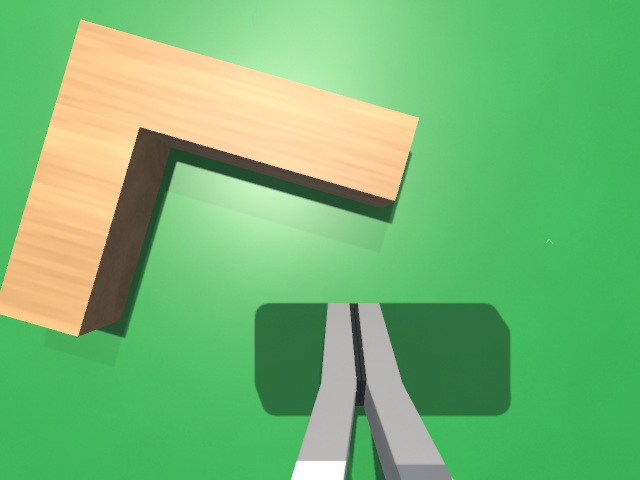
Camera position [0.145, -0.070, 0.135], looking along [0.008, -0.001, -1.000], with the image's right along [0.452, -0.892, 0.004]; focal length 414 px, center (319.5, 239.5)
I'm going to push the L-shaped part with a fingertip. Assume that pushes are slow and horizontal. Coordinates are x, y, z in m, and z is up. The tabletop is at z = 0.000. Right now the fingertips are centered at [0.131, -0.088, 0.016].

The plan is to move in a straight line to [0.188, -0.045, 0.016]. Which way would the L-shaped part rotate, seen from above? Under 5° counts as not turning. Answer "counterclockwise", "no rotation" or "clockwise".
counterclockwise

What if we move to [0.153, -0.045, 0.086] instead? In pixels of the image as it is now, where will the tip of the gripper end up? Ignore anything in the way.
[160, 91]

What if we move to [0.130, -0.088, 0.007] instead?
[349, 311]

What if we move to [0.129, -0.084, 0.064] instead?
[352, 366]
